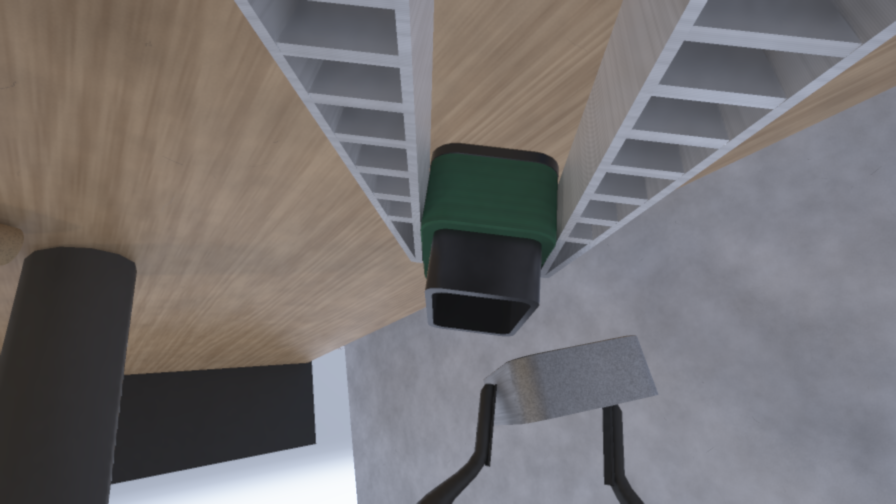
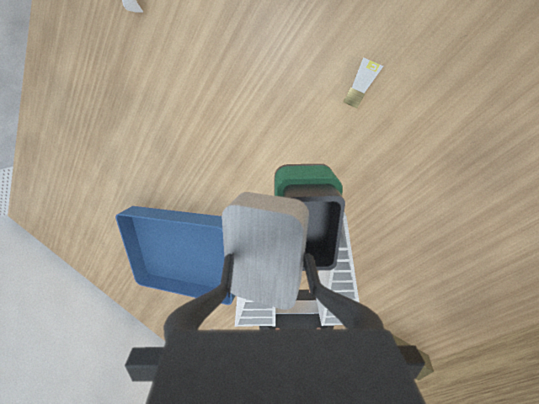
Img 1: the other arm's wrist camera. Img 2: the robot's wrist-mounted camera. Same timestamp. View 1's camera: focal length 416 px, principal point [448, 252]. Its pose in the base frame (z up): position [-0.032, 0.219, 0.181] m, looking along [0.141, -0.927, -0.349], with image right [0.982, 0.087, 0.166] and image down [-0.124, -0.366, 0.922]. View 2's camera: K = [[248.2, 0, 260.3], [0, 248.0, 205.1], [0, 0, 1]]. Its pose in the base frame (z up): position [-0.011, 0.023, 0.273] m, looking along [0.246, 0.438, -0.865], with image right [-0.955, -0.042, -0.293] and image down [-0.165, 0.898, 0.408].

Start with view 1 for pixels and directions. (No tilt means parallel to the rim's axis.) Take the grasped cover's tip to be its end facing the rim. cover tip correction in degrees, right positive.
18
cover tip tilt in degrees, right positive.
-18
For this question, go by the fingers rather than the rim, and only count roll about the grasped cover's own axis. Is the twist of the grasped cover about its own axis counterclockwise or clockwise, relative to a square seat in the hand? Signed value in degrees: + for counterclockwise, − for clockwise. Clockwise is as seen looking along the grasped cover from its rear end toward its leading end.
0
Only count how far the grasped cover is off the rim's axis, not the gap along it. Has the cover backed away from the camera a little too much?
Yes
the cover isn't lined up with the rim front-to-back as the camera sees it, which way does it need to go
forward, toward the camera
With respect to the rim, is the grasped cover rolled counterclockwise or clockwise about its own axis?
Clockwise
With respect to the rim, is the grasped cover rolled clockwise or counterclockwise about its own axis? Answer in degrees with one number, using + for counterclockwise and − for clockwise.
-2
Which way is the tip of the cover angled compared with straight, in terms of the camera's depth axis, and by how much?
Toward the camera, 3°
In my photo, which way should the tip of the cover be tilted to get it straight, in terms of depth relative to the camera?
Away from the camera
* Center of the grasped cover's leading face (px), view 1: [549, 360]
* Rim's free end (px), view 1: [475, 316]
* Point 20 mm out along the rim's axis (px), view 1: [468, 384]
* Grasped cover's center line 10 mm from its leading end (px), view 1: [558, 395]
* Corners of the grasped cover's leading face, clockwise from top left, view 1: [480, 381], [510, 358], [647, 331], [574, 362]
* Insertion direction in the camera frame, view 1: [0.12, -0.92, 0.38]
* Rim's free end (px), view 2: [312, 236]
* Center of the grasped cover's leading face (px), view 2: [269, 243]
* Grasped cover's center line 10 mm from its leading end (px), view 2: [263, 255]
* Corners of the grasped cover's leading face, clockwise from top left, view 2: [235, 189], [310, 201], [299, 290], [238, 274]
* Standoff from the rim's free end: 10 mm
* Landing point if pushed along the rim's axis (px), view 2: [269, 232]
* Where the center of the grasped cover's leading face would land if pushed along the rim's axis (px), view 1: [549, 328]
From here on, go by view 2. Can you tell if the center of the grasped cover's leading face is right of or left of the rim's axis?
Left
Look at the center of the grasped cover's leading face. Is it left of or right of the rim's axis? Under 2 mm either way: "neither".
Left
